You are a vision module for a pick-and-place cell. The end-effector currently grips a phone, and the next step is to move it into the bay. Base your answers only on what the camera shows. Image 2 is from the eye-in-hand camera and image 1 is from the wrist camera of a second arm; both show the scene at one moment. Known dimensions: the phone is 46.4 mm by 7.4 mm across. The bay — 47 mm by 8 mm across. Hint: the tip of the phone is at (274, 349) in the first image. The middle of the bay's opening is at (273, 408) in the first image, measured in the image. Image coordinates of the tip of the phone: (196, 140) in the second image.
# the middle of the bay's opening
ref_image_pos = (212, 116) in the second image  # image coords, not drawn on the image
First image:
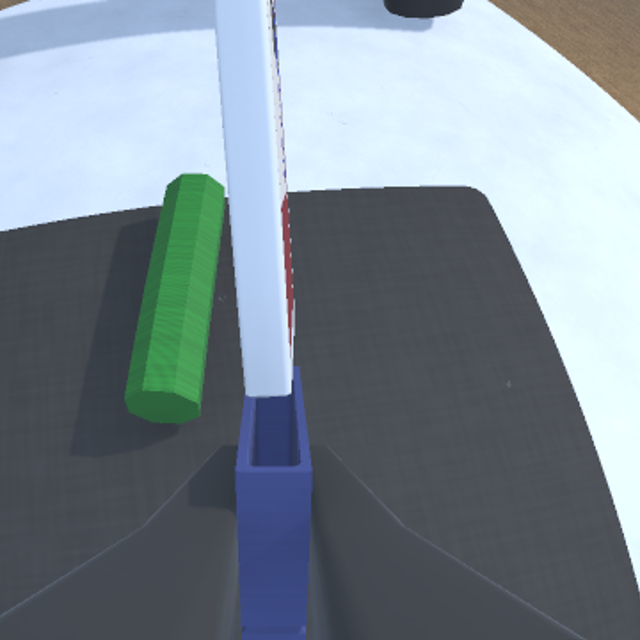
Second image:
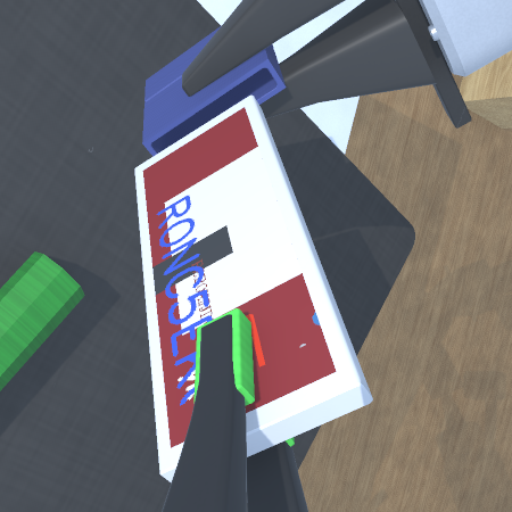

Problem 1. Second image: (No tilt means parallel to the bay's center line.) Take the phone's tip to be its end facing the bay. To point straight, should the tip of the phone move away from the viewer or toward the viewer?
away
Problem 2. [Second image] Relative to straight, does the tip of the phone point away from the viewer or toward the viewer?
toward
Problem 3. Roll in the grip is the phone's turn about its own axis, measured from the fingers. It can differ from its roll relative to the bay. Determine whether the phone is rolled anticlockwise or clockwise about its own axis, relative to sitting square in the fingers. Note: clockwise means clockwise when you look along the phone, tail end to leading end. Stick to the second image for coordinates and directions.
Clockwise
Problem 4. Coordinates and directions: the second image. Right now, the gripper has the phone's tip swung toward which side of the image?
Left
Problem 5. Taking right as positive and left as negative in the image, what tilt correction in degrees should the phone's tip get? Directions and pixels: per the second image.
4°
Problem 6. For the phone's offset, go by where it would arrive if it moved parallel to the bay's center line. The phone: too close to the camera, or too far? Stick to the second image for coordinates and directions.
Too far
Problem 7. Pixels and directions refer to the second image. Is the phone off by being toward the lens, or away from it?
Away from the lens, 3.2 mm.
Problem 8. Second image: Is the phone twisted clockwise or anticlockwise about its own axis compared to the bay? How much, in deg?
Clockwise, 3 degrees
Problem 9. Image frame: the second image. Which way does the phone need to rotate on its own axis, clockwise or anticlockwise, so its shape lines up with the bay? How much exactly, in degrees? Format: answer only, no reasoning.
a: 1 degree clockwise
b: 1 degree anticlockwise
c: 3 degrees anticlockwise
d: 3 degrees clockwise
c
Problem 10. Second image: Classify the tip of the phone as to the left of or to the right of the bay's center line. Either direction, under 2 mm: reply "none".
Left
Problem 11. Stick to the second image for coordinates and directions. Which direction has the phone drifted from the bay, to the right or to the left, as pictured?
It has drifted to the left.
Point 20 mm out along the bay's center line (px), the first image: (273, 305)
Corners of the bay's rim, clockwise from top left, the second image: (149, 144), (266, 66), (278, 86), (163, 161)
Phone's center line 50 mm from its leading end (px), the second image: (216, 230)
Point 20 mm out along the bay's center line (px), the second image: (215, 144)
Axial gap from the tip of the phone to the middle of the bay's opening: 9.6 mm
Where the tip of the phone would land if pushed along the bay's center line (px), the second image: (195, 126)
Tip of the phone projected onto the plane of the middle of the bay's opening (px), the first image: (274, 395)
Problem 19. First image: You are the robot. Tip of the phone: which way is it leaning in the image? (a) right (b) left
a
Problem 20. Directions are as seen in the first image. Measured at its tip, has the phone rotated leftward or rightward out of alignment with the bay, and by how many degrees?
Rightward, 4°
